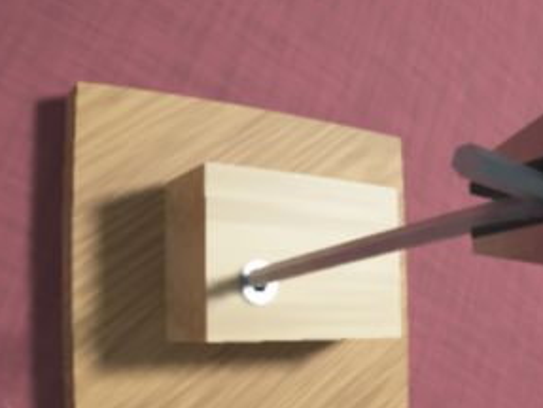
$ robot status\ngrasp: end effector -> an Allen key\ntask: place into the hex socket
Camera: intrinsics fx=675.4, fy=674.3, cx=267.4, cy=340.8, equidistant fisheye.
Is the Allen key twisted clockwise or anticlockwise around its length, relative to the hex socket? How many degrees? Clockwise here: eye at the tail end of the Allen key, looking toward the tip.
clockwise, 1°
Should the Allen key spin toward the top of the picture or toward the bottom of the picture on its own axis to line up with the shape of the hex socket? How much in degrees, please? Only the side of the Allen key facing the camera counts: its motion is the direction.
down, 1°
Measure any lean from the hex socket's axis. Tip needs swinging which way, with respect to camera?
Away from the camera.
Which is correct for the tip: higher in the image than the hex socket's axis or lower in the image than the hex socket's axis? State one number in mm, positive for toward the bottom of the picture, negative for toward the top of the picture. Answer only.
-1.0
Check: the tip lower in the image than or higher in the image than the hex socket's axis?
higher
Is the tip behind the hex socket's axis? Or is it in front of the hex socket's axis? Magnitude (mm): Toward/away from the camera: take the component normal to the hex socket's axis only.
in front, 1.8 mm
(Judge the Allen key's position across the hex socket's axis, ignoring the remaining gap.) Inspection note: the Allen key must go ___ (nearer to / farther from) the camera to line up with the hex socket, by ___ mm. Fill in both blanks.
Farther from, 1.8 mm
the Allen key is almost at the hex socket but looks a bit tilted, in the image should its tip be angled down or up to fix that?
its tip should be angled up.
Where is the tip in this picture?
[253, 278]
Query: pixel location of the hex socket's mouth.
[259, 281]
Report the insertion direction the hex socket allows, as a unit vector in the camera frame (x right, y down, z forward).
[-0.54, 0.00, 0.84]
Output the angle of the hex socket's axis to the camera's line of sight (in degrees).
32°
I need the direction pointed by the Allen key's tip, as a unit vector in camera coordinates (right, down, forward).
[-0.63, 0.10, 0.77]
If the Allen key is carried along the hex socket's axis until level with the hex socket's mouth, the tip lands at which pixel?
[252, 278]
